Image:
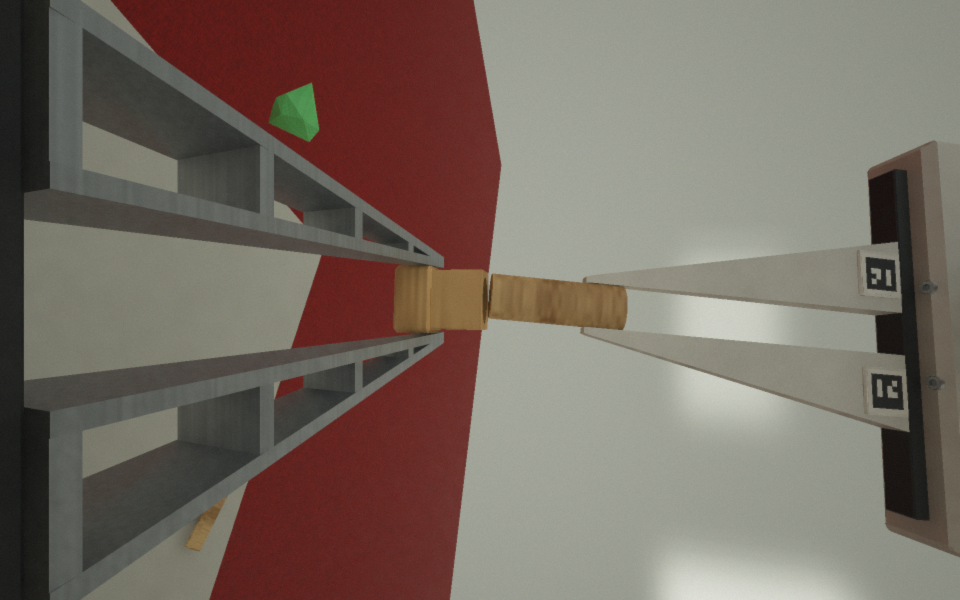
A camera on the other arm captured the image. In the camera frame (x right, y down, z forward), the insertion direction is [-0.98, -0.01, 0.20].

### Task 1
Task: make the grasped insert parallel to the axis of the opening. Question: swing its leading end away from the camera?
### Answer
yes
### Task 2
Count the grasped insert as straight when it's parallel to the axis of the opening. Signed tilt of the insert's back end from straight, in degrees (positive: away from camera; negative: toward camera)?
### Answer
+16.8°
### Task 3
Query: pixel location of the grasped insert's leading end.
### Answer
x=489, y=295
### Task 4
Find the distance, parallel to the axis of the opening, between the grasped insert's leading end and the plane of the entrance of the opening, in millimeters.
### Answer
1.7 mm
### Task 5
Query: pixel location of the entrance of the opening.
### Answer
x=484, y=300
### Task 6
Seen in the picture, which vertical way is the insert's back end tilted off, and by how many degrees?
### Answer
Down, 5.0°
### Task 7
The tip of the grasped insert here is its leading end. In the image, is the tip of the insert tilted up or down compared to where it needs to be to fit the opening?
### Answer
up
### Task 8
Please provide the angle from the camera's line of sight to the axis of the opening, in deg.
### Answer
79.3 degrees
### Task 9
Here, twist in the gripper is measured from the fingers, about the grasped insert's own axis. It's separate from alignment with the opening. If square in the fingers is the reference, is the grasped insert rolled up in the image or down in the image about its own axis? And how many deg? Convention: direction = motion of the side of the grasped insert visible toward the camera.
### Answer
0.0 degrees
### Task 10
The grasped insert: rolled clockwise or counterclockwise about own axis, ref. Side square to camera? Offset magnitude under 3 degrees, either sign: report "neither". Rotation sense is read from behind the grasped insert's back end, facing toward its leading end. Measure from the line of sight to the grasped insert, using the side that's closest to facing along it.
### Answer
clockwise
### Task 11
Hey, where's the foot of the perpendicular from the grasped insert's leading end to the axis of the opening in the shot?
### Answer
x=489, y=300
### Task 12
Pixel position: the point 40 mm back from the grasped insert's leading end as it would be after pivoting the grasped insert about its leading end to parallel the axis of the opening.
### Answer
x=611, y=296
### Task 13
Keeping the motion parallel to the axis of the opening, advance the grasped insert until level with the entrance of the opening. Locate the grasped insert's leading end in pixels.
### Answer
x=484, y=295
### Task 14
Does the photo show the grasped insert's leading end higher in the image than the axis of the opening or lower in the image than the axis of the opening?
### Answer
higher
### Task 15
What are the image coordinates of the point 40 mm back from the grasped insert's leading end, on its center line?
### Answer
x=602, y=306
